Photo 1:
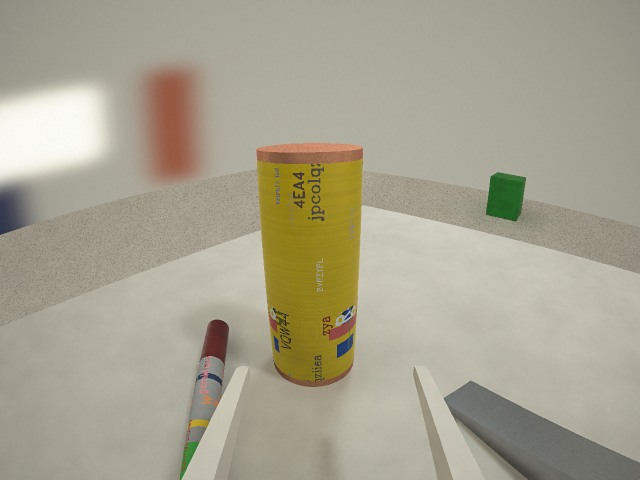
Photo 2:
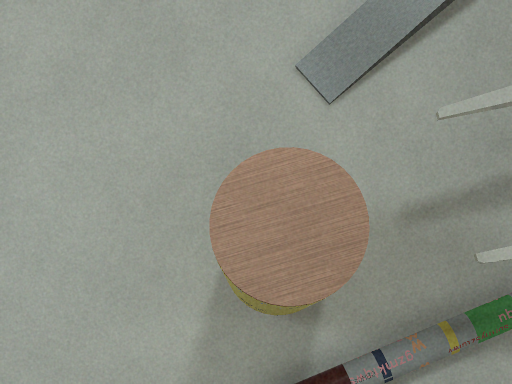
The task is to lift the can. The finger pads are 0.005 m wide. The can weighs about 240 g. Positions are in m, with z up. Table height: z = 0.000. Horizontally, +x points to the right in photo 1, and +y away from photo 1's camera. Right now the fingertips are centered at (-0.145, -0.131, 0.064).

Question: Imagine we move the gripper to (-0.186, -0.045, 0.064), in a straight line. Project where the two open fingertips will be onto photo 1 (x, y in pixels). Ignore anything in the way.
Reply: (209, 267) and (307, 268)

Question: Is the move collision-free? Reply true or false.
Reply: false
